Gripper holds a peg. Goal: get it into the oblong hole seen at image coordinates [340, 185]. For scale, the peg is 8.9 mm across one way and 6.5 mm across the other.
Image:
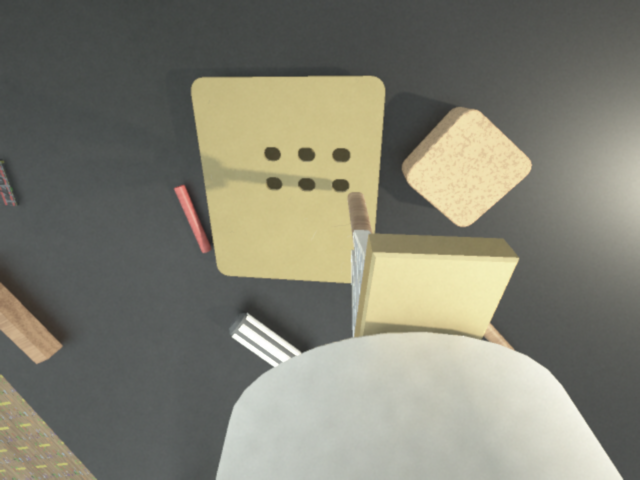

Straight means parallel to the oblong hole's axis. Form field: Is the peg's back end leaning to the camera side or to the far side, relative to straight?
The back end leans 8.2° to the far side.
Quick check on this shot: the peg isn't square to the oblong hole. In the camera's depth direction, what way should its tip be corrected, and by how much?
Away from the camera, 8.2°
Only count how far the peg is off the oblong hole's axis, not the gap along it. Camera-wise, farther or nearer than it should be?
Farther
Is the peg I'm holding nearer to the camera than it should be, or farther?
It's farther than it should be.
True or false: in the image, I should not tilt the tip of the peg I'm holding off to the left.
True
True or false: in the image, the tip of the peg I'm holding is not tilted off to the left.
False
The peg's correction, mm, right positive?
-9 mm
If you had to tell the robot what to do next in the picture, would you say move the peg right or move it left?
I'd say move it left.
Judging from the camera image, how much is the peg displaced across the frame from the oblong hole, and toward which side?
9 mm toward the right
